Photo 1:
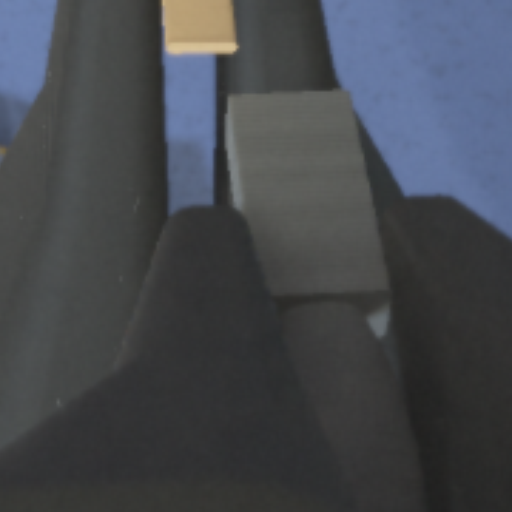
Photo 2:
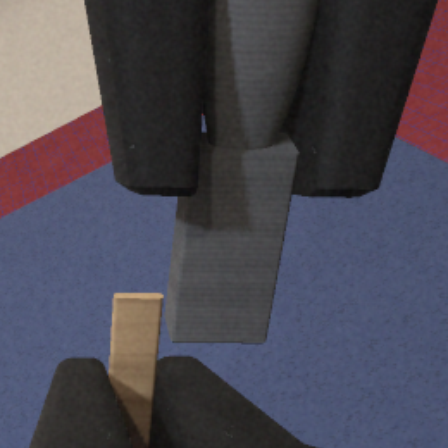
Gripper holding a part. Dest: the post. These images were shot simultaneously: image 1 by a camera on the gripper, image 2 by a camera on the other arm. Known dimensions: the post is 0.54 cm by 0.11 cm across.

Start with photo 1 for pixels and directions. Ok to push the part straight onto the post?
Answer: No. Move the part 5.9 mm left and 8.1 mm closer to the camera. Then push it straight on.
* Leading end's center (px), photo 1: (286, 113)
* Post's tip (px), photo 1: (201, 47)
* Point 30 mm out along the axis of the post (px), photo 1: (231, 377)
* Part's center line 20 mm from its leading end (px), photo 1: (320, 312)
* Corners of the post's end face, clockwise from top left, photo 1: (166, 43), (236, 42), (235, 52), (166, 53)
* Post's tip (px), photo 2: (138, 295)
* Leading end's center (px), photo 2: (213, 330)
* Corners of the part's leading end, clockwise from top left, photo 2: (163, 316), (255, 317), (266, 345), (170, 344)
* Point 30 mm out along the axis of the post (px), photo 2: (159, 19)
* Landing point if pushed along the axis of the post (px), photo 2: (213, 333)
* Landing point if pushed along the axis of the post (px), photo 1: (286, 110)
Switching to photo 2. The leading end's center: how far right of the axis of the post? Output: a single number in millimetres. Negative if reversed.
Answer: 8.1
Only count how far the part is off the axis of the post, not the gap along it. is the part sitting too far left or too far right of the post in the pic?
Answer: too far right
